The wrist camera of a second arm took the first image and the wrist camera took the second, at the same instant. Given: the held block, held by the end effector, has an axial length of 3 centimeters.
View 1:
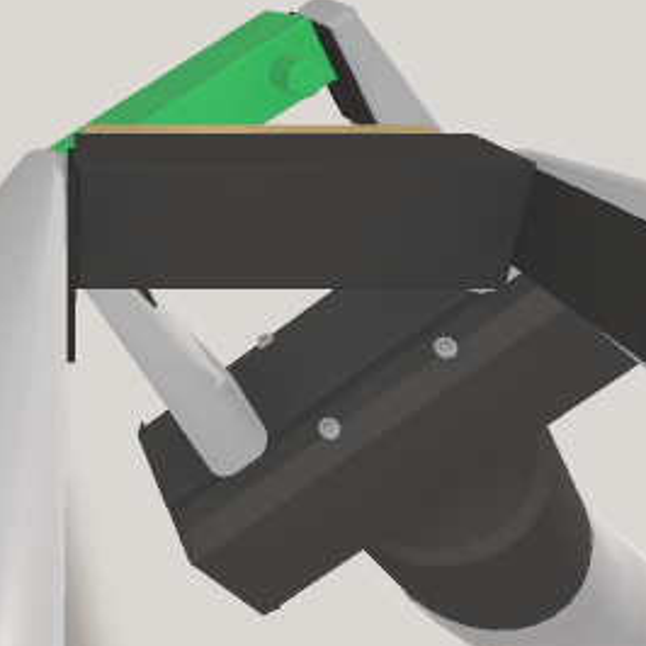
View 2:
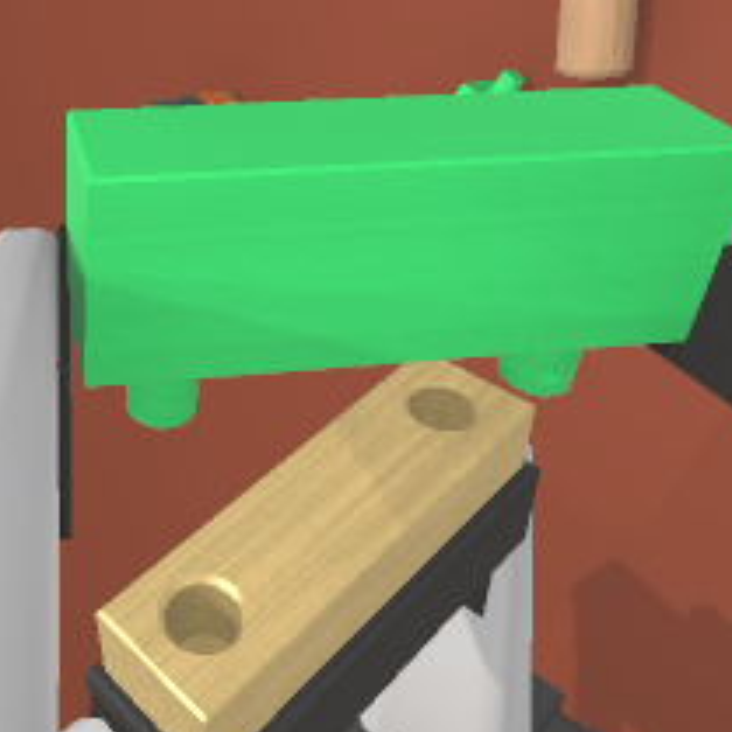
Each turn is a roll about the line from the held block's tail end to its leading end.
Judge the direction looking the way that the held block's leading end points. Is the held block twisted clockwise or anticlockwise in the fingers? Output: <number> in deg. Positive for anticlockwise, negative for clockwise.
6
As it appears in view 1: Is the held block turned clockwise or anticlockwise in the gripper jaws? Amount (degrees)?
6 degrees clockwise
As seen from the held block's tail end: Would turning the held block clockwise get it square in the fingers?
yes
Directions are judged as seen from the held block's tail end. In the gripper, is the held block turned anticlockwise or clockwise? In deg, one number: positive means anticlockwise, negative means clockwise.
6
